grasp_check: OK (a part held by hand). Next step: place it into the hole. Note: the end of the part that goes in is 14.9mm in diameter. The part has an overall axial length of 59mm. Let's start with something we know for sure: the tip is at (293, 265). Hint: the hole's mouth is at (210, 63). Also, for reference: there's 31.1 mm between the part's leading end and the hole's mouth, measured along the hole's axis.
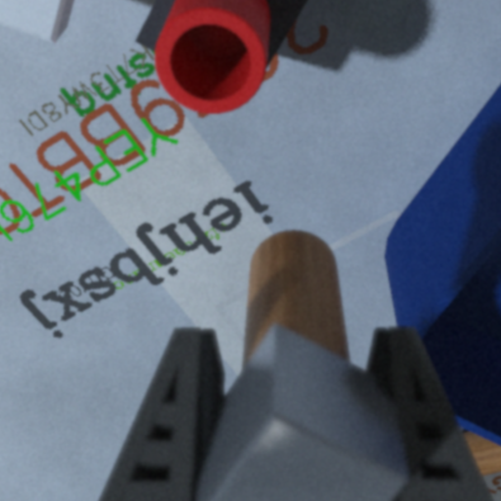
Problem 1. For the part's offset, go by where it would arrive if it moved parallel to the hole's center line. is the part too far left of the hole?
no
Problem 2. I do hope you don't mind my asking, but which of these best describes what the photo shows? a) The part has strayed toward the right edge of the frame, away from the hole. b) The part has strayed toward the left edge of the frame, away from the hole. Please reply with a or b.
a
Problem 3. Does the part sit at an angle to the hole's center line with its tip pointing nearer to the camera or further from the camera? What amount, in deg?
7° further
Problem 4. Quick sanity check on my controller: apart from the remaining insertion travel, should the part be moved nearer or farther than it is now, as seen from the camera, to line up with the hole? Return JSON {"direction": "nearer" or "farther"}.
{"direction": "nearer"}
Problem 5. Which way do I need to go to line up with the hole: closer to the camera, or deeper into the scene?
Closer to the camera.
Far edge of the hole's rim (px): (207, 100)
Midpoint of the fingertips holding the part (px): (294, 350)
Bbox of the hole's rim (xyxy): [170, 24, 250, 100]
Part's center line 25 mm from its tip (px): (295, 341)
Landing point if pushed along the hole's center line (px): (293, 182)
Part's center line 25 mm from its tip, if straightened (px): (293, 359)
